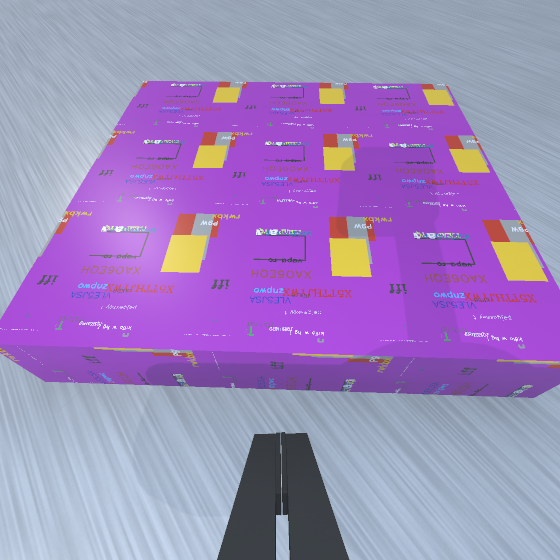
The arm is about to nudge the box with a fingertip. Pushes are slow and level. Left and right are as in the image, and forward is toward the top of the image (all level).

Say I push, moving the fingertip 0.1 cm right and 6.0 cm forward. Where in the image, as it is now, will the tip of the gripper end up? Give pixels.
(283, 284)

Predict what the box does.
It slides along with almost no turn.
